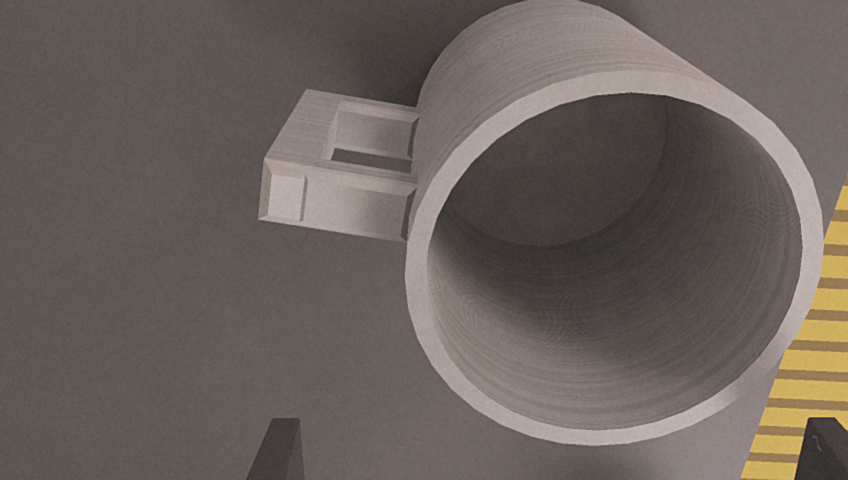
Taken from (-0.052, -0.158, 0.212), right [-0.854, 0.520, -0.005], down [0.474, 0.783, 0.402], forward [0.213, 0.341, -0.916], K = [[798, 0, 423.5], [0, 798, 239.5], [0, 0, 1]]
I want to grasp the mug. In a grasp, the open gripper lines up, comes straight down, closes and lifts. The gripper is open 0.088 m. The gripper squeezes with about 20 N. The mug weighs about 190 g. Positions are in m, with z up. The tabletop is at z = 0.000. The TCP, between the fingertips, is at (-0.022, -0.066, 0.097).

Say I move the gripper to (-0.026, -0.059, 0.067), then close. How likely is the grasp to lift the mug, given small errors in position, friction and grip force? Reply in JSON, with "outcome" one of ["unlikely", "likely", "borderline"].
{"outcome": "unlikely"}

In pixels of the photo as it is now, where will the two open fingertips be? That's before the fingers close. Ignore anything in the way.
(359, 383) and (769, 382)

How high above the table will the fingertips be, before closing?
0.067 m

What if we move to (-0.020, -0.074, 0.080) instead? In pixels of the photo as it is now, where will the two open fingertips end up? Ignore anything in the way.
(287, 383) and (739, 382)

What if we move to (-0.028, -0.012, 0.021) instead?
(465, 410) and (772, 409)

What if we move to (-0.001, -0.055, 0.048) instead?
(288, 396) and (647, 395)
